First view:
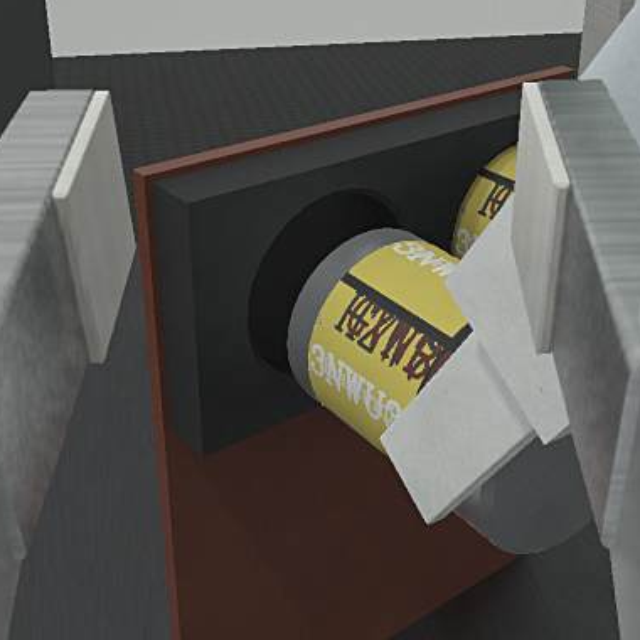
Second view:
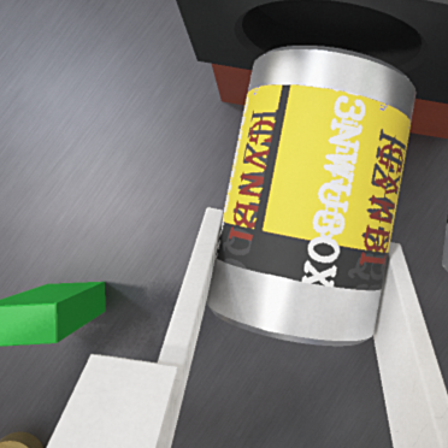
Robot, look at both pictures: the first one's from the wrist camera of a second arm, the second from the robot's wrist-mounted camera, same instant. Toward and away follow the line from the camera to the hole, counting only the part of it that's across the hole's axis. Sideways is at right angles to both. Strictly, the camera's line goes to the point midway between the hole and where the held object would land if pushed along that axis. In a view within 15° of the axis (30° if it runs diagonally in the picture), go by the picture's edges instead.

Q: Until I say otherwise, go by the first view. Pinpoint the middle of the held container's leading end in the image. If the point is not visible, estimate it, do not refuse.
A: (363, 314)
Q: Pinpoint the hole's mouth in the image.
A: (336, 290)
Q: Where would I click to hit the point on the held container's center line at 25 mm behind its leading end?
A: (420, 353)
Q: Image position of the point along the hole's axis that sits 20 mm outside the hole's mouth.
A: (383, 318)
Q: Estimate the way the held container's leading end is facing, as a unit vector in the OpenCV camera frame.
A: [-0.59, -0.34, 0.73]
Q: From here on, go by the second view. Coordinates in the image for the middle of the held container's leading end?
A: (334, 77)
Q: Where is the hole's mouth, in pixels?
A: (329, 47)
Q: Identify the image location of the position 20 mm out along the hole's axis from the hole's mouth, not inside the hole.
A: (320, 110)
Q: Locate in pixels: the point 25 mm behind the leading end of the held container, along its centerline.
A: (320, 153)
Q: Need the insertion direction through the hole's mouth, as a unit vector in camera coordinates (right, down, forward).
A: [0.14, -0.99, 0.06]
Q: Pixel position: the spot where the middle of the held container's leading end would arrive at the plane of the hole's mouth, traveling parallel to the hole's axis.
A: (337, 55)
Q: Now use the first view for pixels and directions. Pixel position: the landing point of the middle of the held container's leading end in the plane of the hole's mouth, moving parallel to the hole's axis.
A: (346, 305)
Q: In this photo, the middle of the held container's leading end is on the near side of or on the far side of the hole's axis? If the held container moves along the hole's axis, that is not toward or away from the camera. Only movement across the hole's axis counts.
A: far side
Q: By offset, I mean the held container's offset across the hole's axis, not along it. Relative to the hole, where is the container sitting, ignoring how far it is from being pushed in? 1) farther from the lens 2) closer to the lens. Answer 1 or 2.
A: 1
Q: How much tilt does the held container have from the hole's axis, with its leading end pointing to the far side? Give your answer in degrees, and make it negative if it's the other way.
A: 2
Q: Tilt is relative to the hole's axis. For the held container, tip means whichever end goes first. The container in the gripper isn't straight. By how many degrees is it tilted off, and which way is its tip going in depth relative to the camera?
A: 2°, tip away from the camera
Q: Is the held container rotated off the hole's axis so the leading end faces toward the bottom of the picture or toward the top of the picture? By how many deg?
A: up, 2°
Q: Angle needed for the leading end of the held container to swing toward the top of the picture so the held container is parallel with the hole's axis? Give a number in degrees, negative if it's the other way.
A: -2
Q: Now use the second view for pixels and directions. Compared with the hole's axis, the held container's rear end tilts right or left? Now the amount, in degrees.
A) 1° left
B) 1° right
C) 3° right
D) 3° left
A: D
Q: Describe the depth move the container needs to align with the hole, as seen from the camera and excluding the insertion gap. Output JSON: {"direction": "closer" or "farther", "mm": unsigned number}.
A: {"direction": "closer", "mm": 6.2}
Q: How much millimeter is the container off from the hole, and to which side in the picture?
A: 2.8 mm to the right
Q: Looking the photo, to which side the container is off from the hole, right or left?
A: Right
